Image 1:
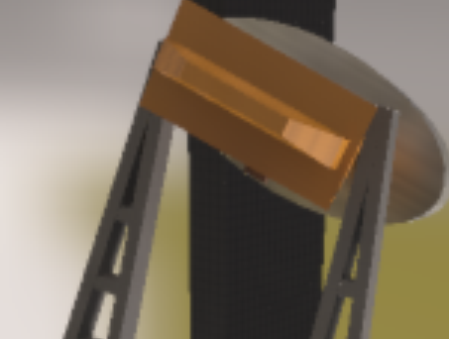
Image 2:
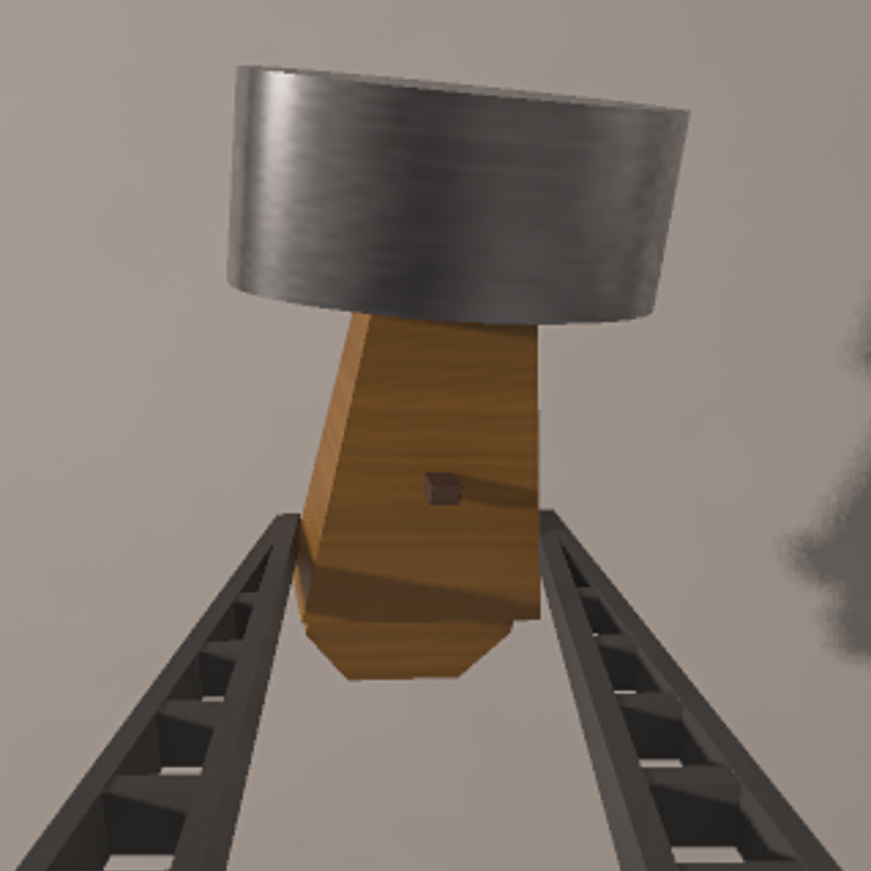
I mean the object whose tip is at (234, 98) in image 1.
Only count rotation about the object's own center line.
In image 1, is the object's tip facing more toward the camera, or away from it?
Toward
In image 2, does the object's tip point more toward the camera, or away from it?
Away
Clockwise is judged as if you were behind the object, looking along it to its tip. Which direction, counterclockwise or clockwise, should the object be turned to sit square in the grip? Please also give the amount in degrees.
Clockwise, 11 deg
